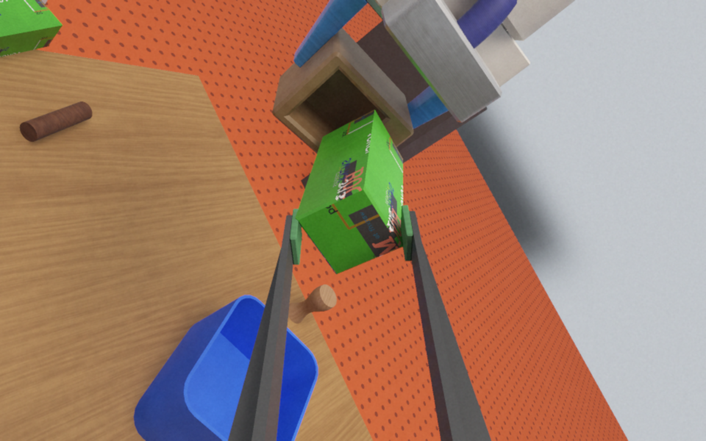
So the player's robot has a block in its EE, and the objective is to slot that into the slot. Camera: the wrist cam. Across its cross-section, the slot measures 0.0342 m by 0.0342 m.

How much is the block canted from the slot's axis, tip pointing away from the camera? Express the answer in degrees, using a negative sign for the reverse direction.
7
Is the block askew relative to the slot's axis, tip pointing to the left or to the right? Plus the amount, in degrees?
Right, 6°
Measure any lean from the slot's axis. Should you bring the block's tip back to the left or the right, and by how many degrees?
The left, 6°
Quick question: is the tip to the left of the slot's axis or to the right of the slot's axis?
Right
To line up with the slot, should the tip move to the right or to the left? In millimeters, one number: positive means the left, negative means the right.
12.0
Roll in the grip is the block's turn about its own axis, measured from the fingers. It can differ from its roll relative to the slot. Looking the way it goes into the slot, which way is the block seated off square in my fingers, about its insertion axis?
Counterclockwise
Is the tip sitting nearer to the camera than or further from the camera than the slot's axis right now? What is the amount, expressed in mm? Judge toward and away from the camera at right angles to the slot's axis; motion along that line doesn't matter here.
Further, 14.4 mm
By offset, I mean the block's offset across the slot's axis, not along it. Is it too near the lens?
No
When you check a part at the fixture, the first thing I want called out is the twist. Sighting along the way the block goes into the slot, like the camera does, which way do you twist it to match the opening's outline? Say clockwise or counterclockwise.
counterclockwise
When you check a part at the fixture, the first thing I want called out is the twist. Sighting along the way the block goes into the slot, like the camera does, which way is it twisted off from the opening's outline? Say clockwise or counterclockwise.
clockwise
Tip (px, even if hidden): (363, 147)
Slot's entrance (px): (337, 117)
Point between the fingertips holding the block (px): (350, 219)
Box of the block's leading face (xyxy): [325, 111, 400, 180]
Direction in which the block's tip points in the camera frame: [0.09, -0.53, 0.84]
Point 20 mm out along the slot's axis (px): (337, 137)
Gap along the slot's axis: 4.7 mm
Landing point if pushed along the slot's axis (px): (362, 142)
